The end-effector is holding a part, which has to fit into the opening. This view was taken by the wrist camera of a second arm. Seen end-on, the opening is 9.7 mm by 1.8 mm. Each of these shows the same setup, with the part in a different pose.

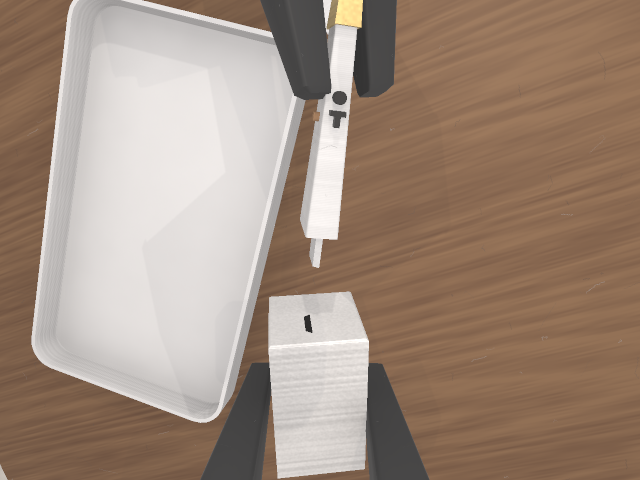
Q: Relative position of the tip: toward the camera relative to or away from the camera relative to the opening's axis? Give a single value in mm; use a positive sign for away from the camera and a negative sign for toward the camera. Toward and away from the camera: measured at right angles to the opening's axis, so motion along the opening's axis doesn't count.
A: -0.3
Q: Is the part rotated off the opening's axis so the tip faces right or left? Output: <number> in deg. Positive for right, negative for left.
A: -8
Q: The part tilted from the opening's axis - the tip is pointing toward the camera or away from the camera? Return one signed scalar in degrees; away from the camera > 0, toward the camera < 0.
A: -1
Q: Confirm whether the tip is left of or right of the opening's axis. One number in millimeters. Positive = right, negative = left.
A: +2.0
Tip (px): (313, 261)
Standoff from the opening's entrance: 19.0 mm

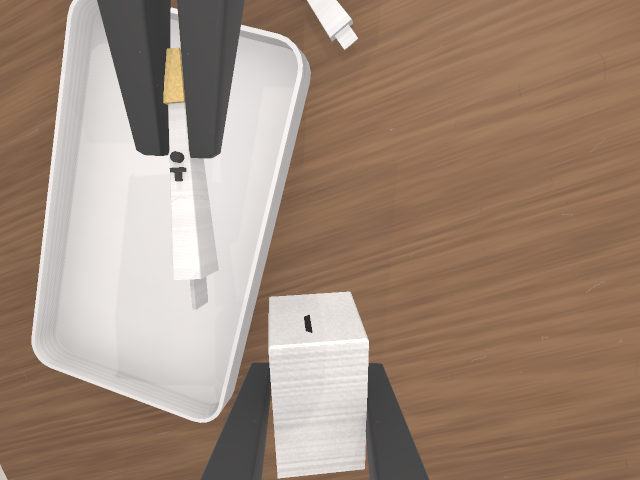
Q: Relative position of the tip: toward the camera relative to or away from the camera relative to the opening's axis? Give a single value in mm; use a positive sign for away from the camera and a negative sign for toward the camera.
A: +9.0
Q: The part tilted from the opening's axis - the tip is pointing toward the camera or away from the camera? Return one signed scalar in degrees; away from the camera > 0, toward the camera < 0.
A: -16
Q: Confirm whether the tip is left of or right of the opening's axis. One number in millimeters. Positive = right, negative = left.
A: -29.2
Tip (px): (199, 306)
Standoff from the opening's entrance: 4.1 mm
